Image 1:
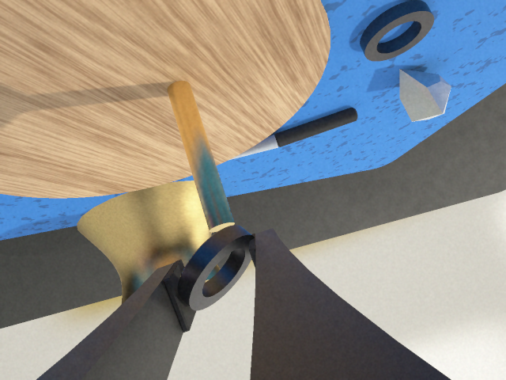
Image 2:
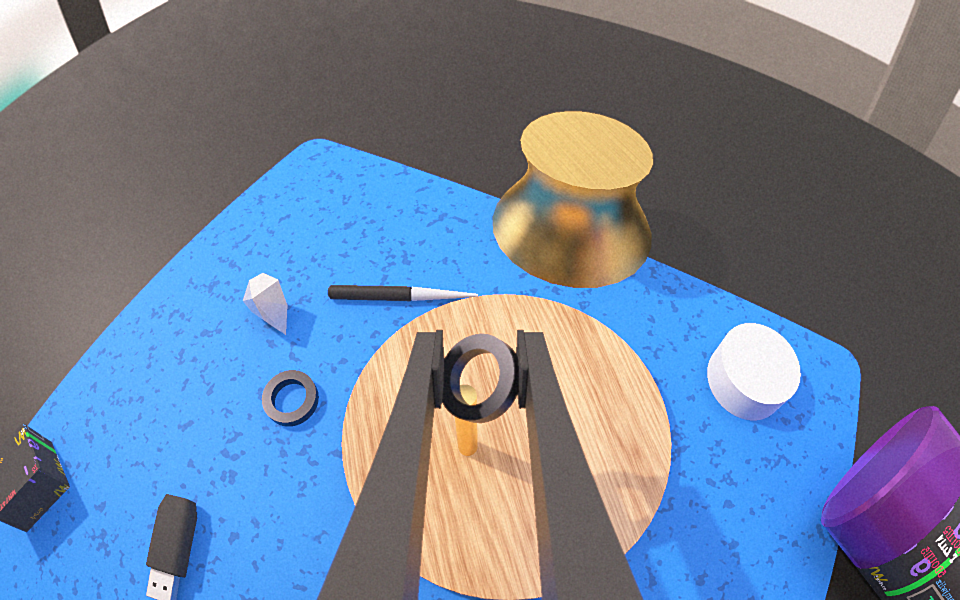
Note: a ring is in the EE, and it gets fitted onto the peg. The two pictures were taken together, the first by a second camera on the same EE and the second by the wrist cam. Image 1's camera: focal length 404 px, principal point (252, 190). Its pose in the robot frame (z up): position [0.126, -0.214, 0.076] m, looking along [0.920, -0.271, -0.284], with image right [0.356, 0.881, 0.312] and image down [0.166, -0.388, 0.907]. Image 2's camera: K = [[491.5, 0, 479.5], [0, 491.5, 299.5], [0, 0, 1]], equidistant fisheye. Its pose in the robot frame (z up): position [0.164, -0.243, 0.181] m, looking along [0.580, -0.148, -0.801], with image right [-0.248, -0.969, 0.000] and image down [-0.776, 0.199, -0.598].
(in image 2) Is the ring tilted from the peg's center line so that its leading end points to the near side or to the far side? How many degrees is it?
far side, 11°
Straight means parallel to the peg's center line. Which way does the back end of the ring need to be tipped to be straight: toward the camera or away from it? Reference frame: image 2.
The back end needs to be tipped away from the camera.
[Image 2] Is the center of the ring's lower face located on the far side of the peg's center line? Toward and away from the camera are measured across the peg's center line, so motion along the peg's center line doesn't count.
yes
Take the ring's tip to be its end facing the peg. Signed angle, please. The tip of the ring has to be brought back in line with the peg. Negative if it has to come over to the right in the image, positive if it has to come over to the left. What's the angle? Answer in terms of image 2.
32°
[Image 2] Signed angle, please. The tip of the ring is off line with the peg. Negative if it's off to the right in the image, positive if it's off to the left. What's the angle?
-32°
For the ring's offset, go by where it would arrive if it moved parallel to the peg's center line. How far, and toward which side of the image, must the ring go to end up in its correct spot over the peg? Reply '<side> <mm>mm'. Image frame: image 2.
left 5mm
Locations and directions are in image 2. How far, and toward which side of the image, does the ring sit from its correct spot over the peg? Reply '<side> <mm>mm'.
right 5mm
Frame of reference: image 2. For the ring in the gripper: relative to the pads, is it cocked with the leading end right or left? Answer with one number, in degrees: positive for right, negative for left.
32
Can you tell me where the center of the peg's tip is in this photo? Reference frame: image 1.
(222, 227)
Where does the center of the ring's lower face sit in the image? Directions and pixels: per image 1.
(212, 262)
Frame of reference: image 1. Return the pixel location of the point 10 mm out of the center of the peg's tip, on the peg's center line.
(233, 262)
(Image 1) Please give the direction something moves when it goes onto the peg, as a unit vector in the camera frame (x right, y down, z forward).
[-0.31, -0.91, 0.28]
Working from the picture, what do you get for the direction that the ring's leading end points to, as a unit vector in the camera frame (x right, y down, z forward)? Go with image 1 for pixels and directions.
[-0.73, -0.53, 0.42]
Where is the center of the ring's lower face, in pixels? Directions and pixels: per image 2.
(483, 380)
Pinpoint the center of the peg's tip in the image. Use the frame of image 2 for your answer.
(464, 395)
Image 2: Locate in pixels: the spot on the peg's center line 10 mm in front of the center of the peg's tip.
(463, 379)
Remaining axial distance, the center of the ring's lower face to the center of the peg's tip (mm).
8 mm
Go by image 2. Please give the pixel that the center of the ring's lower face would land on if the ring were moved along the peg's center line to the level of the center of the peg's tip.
(483, 392)
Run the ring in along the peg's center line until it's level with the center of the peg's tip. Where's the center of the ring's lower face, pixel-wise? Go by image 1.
(204, 234)
